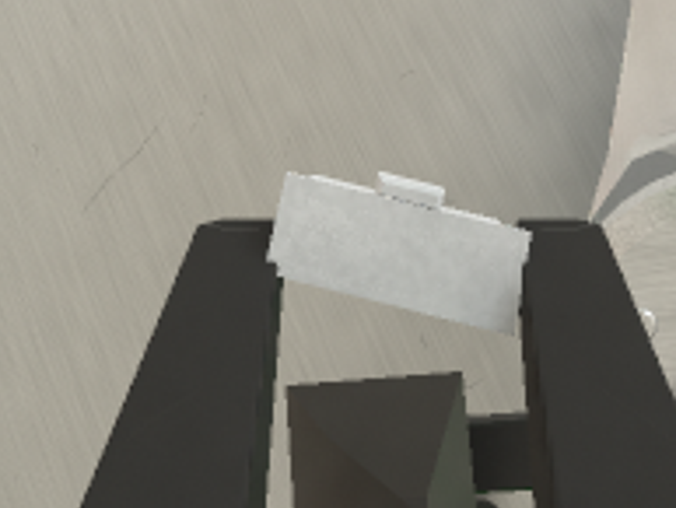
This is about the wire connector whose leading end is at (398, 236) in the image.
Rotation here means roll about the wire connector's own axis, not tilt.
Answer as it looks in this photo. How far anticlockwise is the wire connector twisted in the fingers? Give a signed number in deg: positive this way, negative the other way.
-13

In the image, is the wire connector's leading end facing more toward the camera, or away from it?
away
